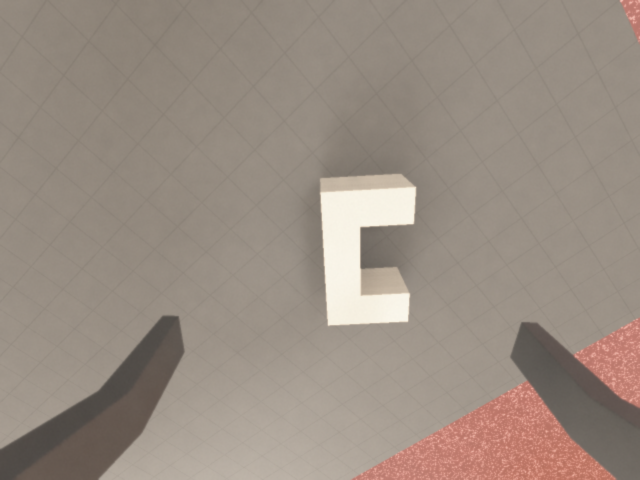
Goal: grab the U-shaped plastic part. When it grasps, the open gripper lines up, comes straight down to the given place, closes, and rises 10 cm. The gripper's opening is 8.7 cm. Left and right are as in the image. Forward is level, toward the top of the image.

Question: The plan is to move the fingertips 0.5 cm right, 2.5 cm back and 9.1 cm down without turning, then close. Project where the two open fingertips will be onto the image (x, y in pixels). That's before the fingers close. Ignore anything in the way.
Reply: [261, 261] and [421, 264]

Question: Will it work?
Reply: Yes.
